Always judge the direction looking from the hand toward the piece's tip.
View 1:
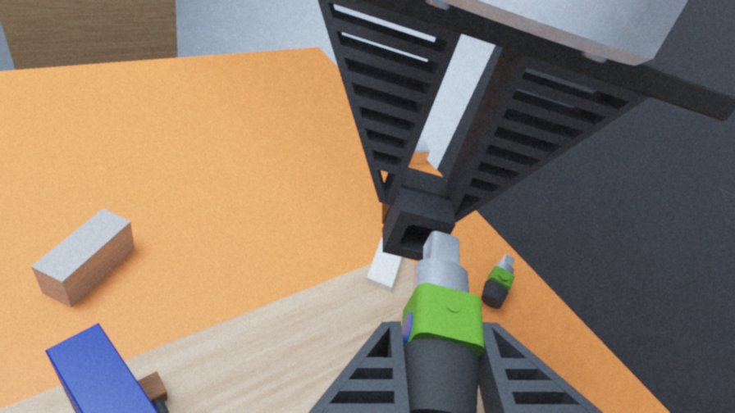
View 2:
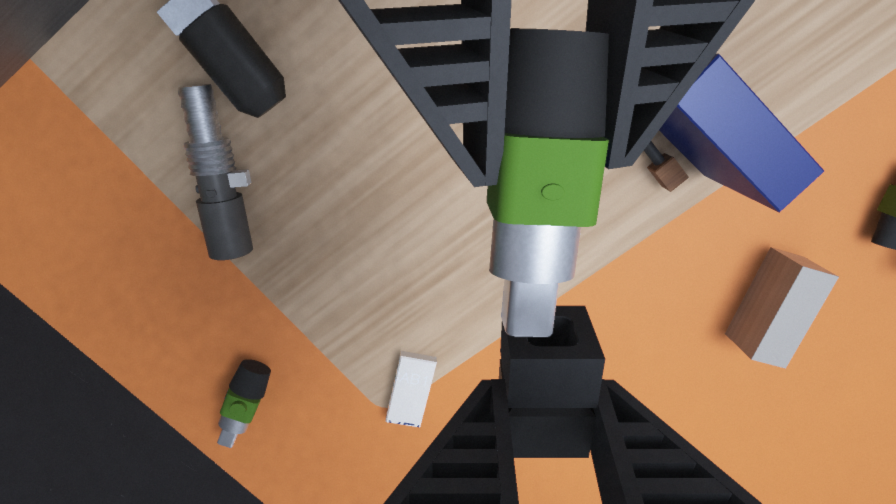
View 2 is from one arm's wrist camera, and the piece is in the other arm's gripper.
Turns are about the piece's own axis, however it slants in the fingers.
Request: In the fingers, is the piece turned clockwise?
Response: yes
